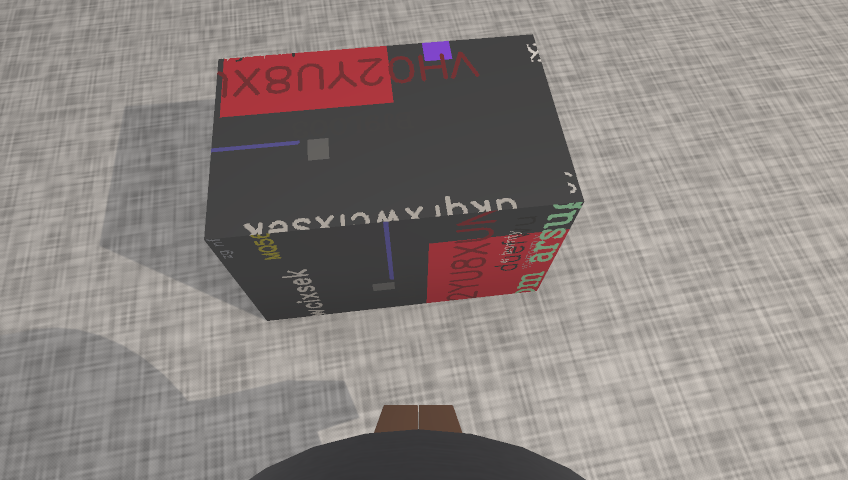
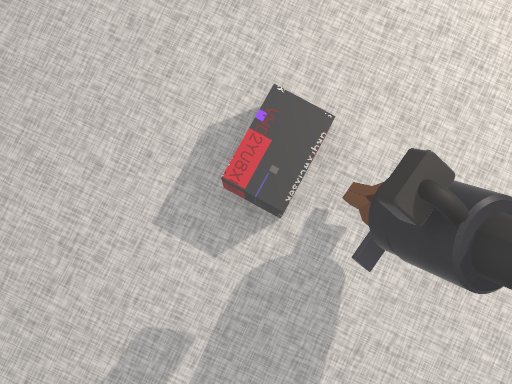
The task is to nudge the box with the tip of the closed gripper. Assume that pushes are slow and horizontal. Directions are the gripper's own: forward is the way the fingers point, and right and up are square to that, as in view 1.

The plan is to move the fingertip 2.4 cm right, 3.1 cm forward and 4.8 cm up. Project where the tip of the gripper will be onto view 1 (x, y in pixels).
(499, 222)

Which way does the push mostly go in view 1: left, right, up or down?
up

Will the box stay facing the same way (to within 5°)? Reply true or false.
false
